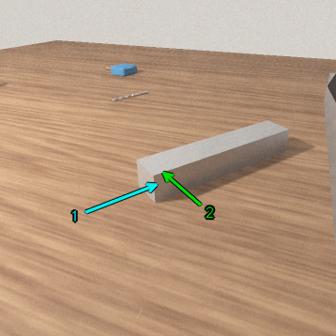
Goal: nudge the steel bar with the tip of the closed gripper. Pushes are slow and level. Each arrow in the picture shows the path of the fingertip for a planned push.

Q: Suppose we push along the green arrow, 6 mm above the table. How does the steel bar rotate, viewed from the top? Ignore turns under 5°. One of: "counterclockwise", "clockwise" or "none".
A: clockwise
